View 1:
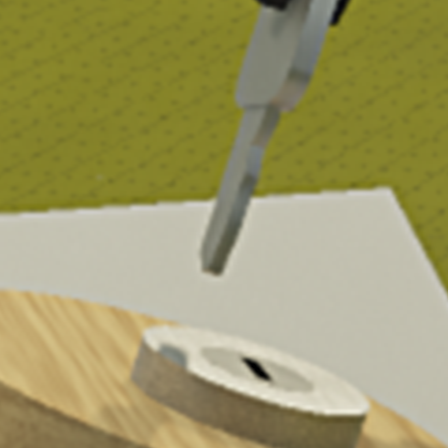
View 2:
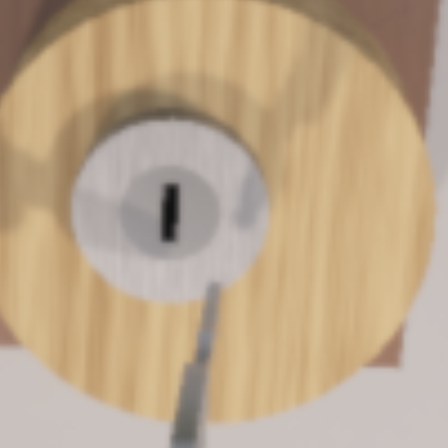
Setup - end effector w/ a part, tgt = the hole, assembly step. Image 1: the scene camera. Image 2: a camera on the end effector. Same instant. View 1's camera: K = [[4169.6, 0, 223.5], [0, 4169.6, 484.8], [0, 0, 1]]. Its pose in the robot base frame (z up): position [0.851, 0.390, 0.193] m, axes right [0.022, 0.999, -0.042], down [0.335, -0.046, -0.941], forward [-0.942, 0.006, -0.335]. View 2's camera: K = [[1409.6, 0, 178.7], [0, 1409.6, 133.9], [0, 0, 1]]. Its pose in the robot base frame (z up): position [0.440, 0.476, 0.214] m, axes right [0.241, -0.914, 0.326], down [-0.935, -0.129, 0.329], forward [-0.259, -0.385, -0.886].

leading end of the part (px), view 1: (211, 273)
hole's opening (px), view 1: (256, 369)
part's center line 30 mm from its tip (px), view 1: (287, 38)
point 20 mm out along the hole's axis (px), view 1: (309, 213)
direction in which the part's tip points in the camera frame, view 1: [-0.31, 0.95, -0.07]
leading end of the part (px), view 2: (214, 288)
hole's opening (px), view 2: (170, 213)
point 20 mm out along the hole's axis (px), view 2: (164, 272)
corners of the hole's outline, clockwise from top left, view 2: (163, 183), (180, 184), (177, 243), (160, 242)
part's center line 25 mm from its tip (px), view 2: (192, 422)
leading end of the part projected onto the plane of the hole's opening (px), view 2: (215, 262)
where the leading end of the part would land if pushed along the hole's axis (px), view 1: (190, 338)
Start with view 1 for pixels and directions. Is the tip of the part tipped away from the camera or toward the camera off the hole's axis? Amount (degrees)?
toward, 18°
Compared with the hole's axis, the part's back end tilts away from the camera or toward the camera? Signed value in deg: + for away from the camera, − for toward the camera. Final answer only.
+18
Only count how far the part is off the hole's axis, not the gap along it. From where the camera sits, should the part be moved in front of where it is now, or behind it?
in front
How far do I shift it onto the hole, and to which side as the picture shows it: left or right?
8.8 mm to the right
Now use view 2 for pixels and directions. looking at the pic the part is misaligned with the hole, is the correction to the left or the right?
to the left
